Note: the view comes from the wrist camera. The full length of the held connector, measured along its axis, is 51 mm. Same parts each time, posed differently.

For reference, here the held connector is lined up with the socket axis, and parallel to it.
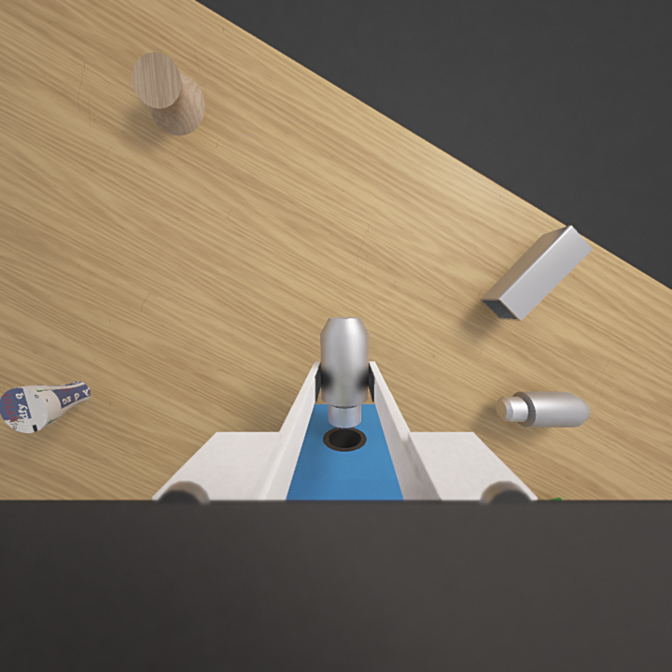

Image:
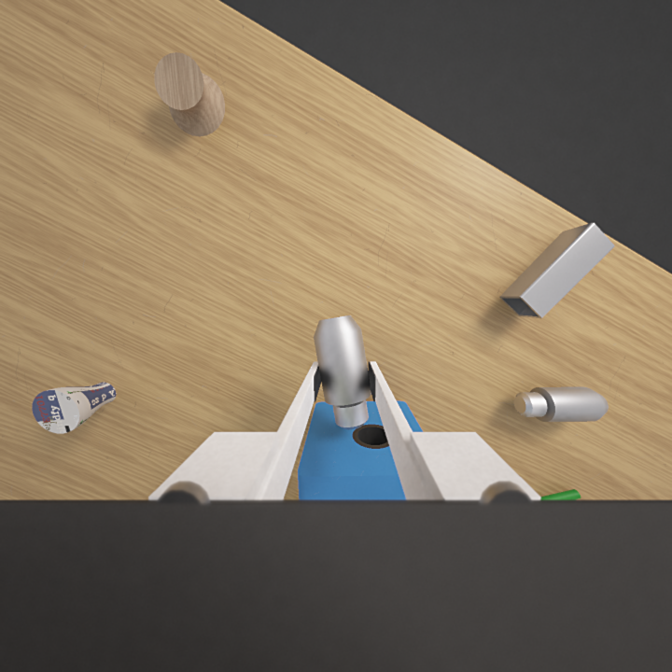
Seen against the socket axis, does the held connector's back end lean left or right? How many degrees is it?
9.1° left

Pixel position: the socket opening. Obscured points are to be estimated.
(373, 435)

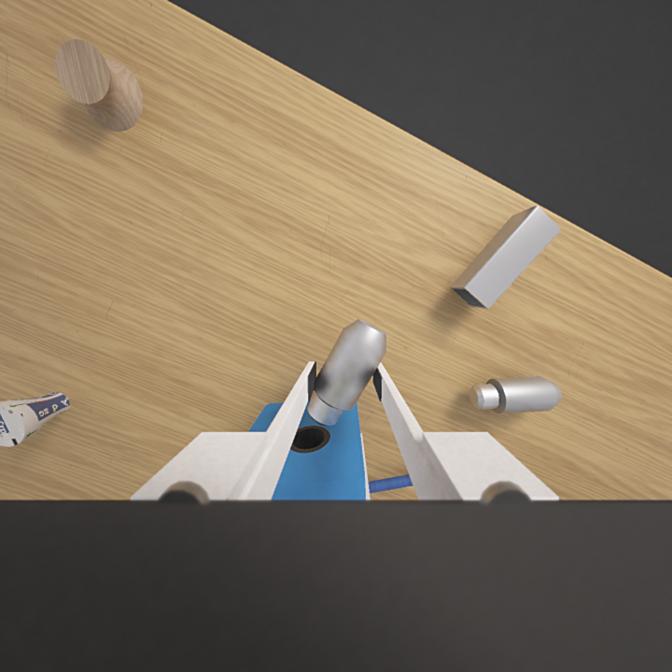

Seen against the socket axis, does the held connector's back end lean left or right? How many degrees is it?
31.3° right

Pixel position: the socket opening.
(308, 438)

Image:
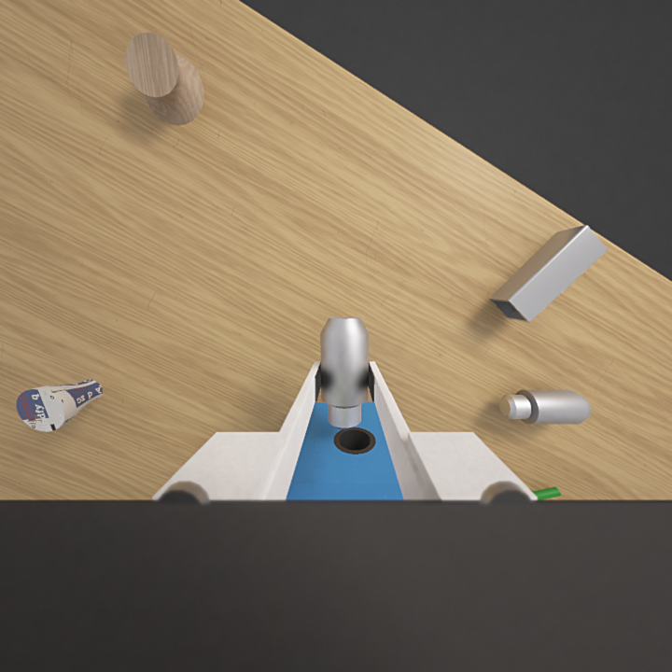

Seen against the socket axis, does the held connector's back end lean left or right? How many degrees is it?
0.1° left

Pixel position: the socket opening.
(354, 439)

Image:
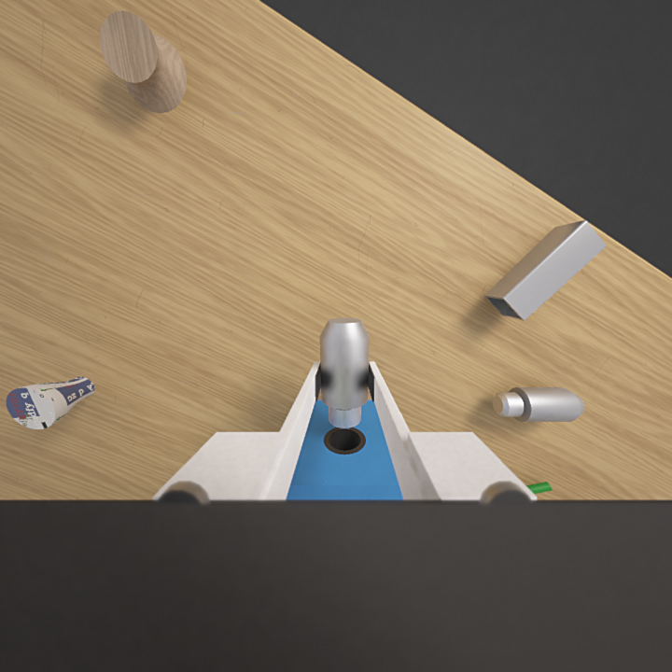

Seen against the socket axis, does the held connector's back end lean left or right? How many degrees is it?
0.1° left

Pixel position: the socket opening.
(344, 439)

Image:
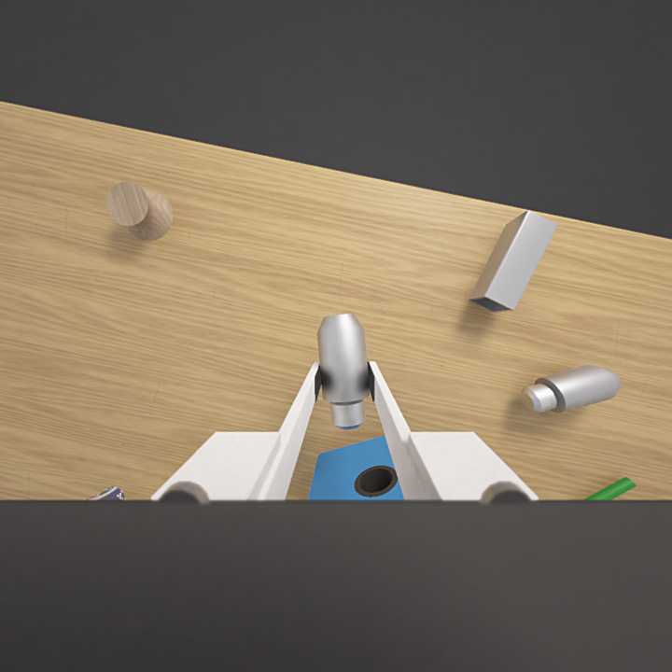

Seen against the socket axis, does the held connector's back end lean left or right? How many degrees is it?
11.5° right

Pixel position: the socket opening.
(375, 479)

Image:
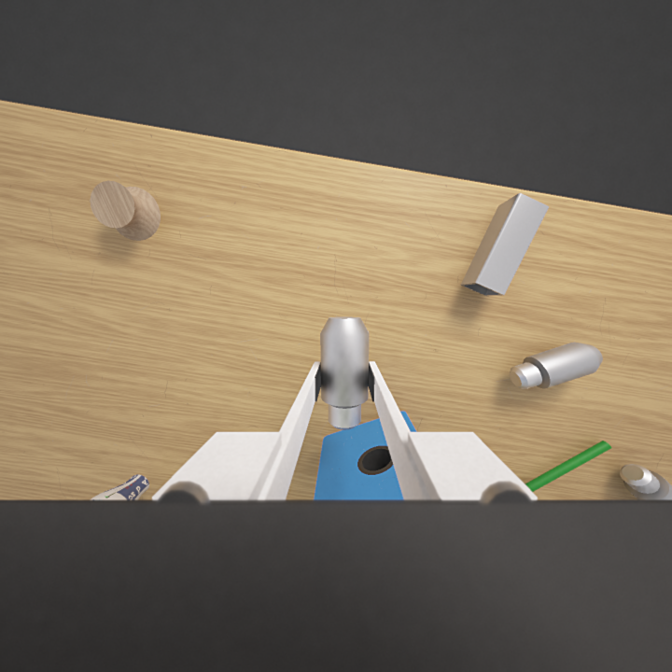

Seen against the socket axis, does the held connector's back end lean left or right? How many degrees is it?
19.1° right

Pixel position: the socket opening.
(376, 459)
